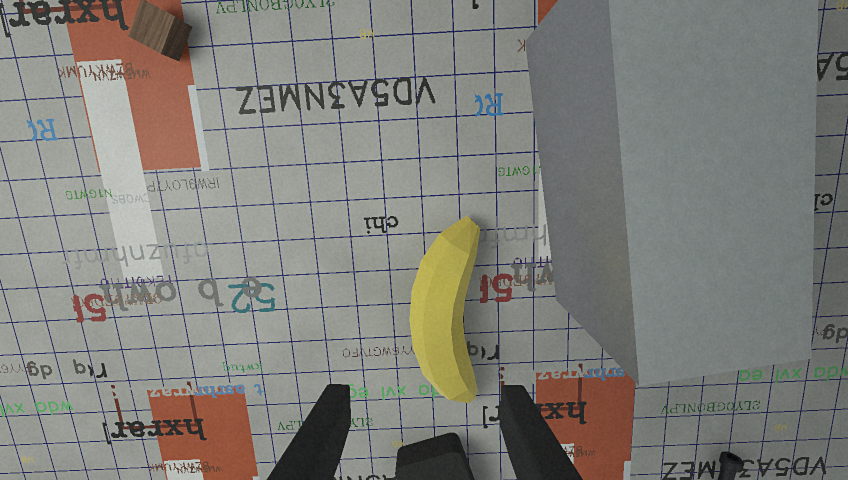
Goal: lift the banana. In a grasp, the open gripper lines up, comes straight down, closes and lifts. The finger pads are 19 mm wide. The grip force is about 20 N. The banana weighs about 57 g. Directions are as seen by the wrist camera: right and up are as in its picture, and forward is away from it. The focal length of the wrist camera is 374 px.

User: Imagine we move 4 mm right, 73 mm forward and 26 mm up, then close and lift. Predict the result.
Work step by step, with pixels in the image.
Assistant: Open fingertips: (380, 309) and (482, 309)
Their height above the table: 8 mm
Way in: clear.
The fingers overlap it by 19 mm from their tips.
Width at the pads: 32 mm
Once gripped, the pads press on it head-on.
Weight: about 57 g
Center of mass: (444, 318), 5 mm horizontally from the middle of where it's gripped
The pads can hold that.
Answer: It's held firmly, and lifts cleanly.
